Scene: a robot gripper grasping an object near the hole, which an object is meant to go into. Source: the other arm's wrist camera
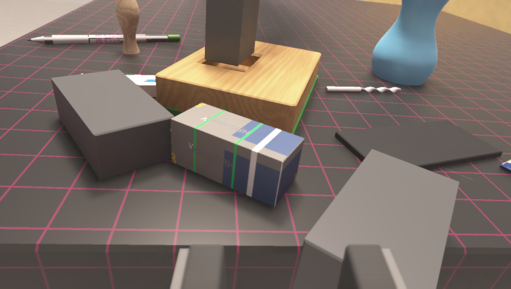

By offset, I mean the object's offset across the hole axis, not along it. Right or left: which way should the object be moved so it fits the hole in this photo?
right
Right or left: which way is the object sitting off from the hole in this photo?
left
